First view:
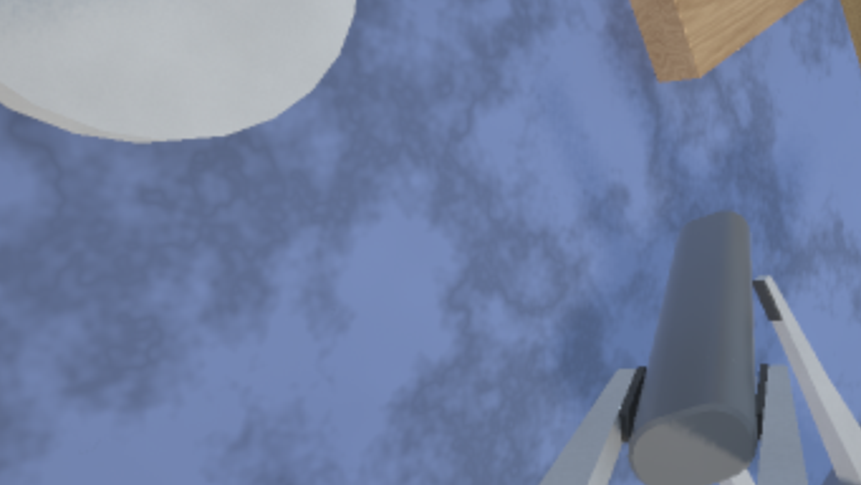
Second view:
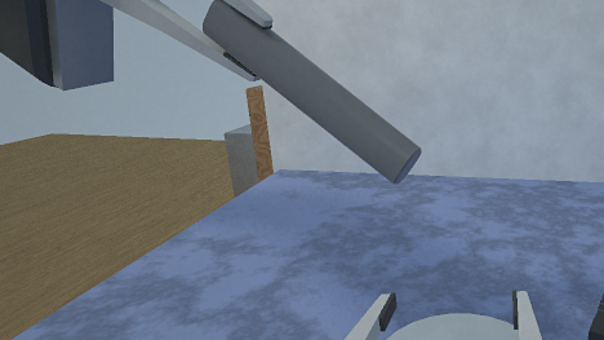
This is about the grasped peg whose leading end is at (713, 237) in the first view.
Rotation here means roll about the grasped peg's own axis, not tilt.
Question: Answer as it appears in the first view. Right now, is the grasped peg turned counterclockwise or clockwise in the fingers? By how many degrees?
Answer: 16° counterclockwise
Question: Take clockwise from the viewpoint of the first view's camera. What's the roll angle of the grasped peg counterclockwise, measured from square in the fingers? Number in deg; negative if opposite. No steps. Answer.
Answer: 16
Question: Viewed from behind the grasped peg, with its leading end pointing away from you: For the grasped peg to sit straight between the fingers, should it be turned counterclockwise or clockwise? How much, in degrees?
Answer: 16° clockwise
